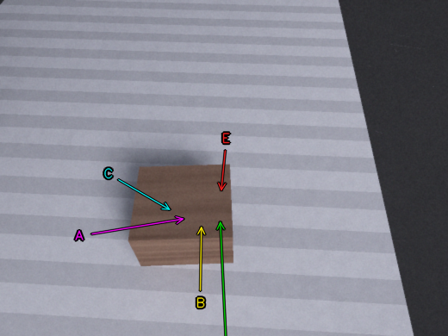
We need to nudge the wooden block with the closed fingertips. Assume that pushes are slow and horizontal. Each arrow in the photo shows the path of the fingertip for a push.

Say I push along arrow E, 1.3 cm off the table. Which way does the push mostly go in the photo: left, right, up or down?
down

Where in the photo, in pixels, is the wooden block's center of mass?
(186, 214)

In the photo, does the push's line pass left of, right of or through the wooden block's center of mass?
Right of it

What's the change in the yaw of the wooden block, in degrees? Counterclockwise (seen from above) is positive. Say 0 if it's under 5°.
-23
